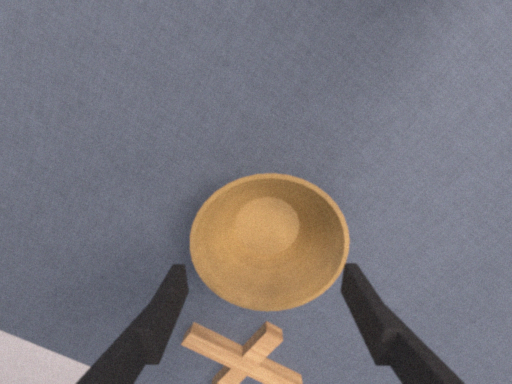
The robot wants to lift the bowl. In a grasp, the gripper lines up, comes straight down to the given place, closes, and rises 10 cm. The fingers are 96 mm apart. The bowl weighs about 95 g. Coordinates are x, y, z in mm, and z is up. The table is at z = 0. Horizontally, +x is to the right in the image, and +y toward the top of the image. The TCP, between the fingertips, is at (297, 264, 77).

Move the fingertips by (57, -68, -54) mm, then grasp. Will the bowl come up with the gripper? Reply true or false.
false

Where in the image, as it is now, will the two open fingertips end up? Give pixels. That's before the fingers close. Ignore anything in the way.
(271, 297) and (371, 296)

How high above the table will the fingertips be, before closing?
23 mm

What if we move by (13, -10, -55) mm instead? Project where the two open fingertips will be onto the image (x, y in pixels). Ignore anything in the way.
(223, 244) and (332, 243)

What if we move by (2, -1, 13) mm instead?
(183, 295) and (353, 295)

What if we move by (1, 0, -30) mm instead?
(200, 250) and (327, 249)

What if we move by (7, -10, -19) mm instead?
(207, 271) and (340, 271)

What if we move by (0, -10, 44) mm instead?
(157, 367) and (376, 368)

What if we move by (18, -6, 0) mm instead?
(216, 285) and (369, 285)

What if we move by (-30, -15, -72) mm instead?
(181, 238) and (280, 237)
